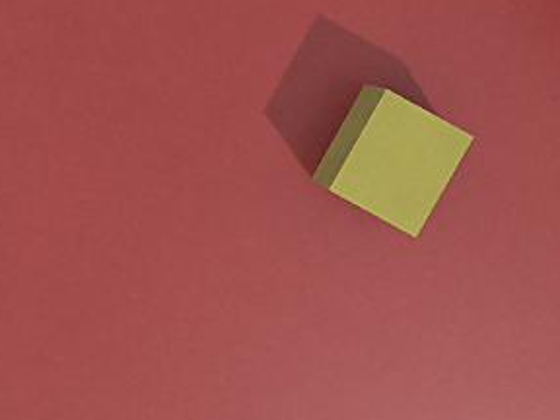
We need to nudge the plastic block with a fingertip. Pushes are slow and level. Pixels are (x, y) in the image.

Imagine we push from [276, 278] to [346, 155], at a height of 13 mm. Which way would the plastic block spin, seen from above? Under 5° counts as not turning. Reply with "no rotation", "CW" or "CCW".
CW

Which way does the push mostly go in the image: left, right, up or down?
up
